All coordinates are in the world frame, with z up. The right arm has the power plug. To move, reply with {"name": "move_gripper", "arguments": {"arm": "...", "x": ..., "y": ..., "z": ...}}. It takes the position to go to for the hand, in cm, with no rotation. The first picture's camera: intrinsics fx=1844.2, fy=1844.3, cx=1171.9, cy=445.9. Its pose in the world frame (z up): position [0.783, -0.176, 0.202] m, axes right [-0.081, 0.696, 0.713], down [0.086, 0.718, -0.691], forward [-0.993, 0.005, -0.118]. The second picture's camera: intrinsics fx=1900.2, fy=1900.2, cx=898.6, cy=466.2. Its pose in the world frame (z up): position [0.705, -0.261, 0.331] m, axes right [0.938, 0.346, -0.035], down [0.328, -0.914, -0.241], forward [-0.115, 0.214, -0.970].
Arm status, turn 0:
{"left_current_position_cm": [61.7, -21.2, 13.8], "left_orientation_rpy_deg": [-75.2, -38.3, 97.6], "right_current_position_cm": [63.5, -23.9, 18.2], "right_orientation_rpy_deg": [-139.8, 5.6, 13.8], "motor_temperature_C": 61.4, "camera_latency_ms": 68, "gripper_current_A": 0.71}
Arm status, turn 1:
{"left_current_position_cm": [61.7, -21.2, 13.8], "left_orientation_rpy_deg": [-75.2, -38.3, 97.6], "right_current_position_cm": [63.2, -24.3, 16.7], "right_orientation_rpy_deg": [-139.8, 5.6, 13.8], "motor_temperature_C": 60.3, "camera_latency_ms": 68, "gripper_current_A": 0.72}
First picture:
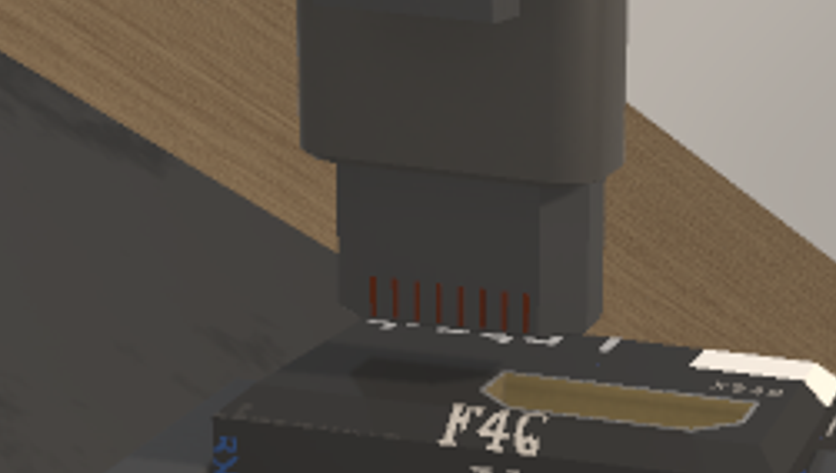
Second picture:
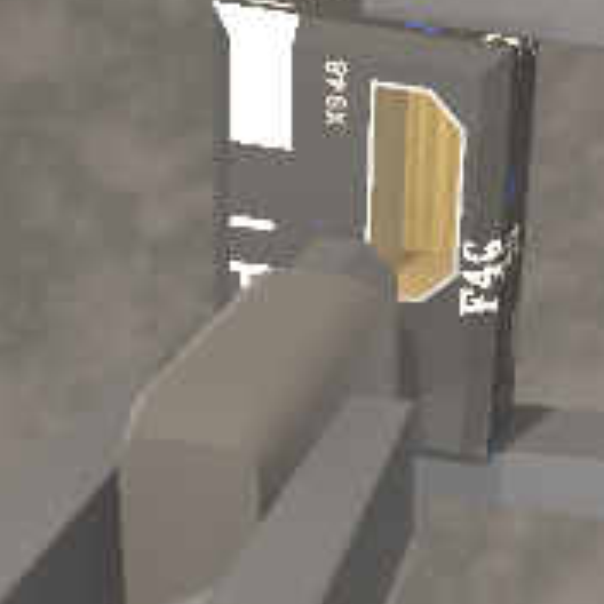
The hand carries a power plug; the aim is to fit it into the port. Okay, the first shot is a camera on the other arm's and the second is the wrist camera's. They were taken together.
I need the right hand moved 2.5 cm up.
{"name": "move_gripper", "arguments": {"arm": "right", "x": 63.2, "y": -24.3, "z": 19.2}}
